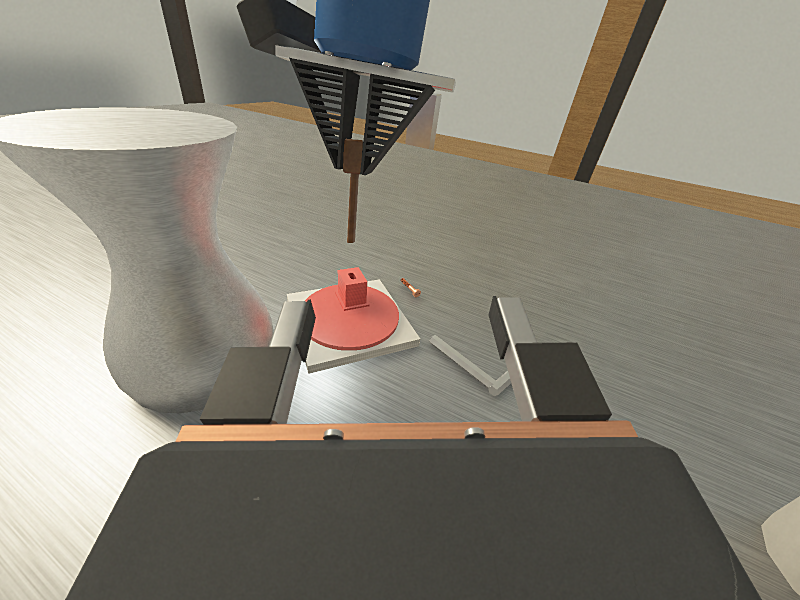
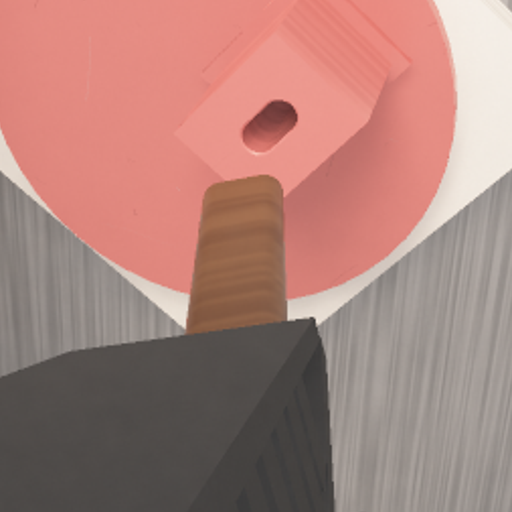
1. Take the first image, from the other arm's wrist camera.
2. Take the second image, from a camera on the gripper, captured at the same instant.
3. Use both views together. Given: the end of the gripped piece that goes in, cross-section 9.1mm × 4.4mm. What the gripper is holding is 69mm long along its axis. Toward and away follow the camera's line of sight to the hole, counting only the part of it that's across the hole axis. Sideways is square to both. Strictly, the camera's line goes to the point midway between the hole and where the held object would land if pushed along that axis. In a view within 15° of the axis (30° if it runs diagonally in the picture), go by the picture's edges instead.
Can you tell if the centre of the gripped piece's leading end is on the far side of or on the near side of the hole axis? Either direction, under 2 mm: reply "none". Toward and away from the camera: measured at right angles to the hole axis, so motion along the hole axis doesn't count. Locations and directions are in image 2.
near side
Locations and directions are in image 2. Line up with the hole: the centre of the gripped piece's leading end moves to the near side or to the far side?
far side
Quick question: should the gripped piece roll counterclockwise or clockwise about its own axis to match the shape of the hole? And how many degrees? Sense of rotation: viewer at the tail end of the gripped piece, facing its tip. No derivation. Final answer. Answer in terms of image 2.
counterclockwise, 37 degrees
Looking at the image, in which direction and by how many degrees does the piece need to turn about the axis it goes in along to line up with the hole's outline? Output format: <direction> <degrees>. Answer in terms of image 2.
counterclockwise 37
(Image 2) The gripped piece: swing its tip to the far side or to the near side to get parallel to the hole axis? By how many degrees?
near side, 12 degrees
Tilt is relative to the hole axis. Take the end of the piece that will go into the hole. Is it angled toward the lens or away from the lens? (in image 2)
Away from the lens
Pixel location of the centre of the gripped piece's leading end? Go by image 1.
(351, 242)
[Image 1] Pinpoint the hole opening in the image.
(352, 275)
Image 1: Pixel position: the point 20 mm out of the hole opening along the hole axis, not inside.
(352, 253)
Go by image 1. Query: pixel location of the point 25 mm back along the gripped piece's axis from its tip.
(352, 207)
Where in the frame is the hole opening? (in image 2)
(268, 127)
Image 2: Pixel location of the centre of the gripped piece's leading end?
(243, 196)
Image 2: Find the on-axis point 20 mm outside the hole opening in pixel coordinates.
(226, 198)
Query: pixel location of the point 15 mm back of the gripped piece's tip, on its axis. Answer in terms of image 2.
(240, 254)
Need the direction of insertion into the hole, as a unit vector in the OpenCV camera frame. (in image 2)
[0.15, -0.44, 0.89]
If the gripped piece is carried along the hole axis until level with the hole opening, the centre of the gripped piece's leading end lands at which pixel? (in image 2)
(296, 103)
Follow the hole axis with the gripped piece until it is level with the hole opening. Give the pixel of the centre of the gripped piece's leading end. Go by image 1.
(350, 272)
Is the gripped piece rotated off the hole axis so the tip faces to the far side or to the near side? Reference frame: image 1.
near side
